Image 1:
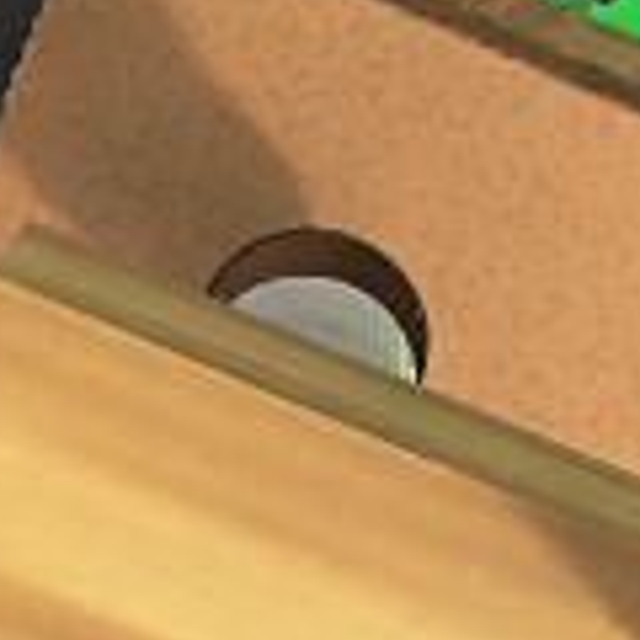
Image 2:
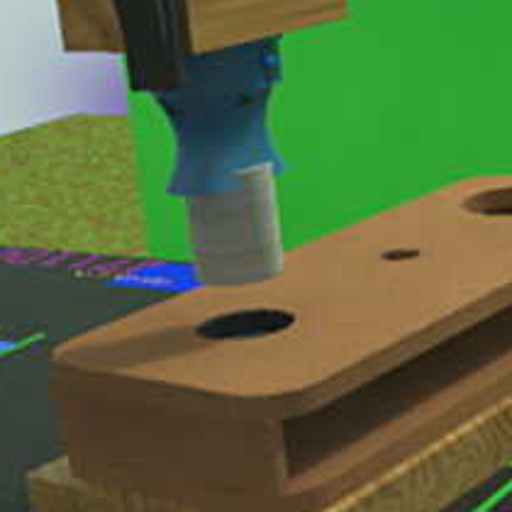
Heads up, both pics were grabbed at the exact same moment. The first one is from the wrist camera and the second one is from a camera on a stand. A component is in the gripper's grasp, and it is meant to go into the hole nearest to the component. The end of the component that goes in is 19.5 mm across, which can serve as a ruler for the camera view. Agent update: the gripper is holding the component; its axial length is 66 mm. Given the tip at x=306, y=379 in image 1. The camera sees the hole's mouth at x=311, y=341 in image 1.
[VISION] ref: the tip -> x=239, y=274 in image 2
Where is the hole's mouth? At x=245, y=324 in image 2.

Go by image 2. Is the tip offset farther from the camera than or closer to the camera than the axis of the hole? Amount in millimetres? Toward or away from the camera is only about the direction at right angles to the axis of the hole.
0.0 mm
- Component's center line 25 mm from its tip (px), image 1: x=293, y=474
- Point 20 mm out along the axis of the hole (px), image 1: x=302, y=407
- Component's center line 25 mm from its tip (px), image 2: x=226, y=163
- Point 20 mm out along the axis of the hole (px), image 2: x=234, y=237
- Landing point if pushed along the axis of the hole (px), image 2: x=246, y=324
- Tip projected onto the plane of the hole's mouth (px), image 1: x=311, y=343
